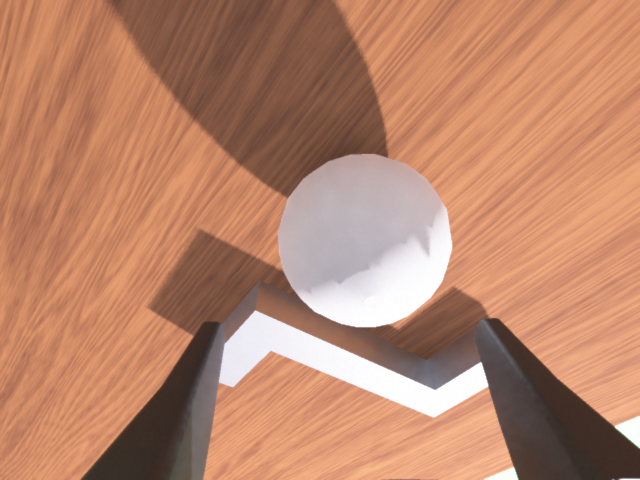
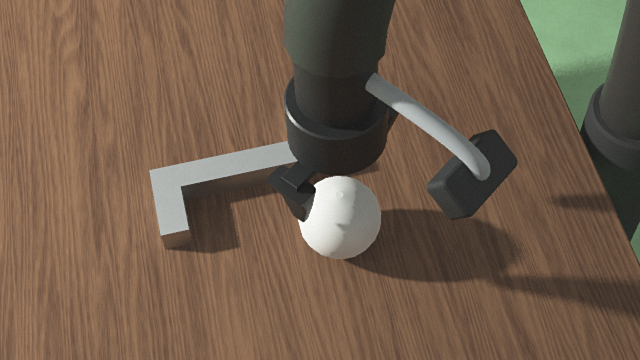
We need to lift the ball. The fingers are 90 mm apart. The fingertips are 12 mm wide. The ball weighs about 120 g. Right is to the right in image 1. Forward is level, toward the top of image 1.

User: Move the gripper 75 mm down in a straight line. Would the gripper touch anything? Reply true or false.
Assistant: true
